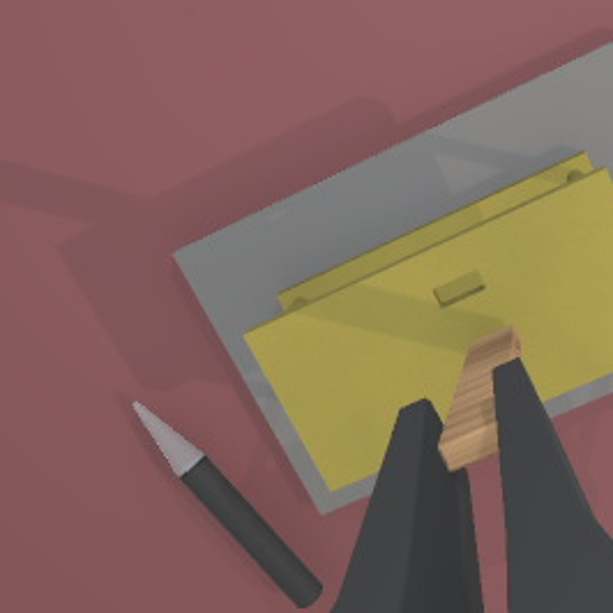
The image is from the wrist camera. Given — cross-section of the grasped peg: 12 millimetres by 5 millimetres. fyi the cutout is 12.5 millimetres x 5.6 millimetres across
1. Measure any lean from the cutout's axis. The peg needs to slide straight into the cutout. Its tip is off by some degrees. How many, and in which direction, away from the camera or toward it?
6 degrees, away from the camera.
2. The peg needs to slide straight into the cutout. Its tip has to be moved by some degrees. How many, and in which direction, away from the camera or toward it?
6 degrees, toward the camera.
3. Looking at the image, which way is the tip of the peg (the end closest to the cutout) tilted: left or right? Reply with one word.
right
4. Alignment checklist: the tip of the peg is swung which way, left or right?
right
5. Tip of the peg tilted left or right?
Right
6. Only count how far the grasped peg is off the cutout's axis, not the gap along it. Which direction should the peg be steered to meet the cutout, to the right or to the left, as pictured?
It should be steered to the left.
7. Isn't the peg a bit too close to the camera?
No
